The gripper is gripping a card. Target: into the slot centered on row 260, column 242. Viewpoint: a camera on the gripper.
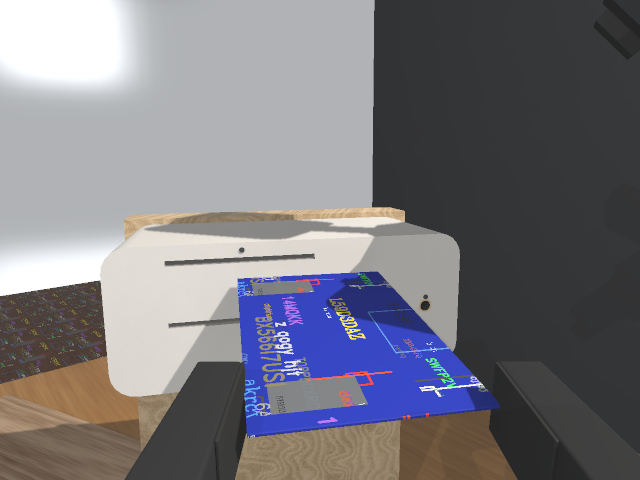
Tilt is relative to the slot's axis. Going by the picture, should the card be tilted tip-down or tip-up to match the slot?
tip-down
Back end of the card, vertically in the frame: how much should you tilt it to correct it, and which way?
7°, up
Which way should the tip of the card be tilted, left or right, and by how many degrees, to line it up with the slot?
Left, 2 degrees
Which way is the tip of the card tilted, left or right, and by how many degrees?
Right, 2 degrees
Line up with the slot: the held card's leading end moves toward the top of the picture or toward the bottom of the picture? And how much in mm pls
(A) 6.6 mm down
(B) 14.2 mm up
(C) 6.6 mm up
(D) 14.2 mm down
C
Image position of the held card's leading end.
(309, 275)
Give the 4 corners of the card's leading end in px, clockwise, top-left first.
(241, 278), (374, 271), (374, 273), (241, 280)
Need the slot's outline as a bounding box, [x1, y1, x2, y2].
[165, 253, 314, 266]
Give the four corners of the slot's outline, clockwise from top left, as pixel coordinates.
(165, 261), (313, 253), (314, 258), (165, 266)
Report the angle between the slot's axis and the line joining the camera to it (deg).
12 degrees
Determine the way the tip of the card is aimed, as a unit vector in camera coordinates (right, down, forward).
[-0.19, -0.27, 0.94]
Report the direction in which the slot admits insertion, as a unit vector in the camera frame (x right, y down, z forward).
[-0.22, -0.16, 0.96]
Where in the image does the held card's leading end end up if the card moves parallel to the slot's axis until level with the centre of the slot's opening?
(307, 273)
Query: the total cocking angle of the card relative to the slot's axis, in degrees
7 degrees
